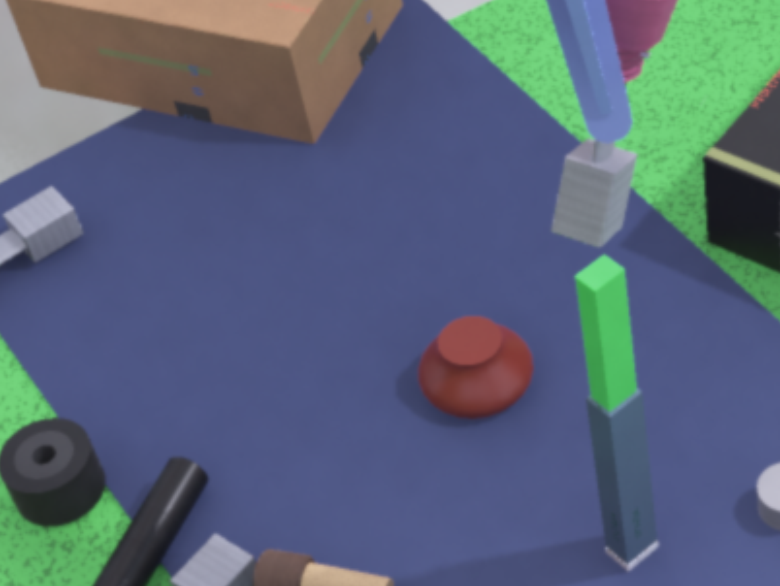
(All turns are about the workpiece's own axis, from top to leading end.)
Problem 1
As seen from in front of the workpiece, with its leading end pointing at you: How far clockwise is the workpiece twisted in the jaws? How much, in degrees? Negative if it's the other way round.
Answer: -24

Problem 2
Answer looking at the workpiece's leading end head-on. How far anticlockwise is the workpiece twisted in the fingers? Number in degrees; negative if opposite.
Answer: 24

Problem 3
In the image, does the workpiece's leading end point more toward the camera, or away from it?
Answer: Away
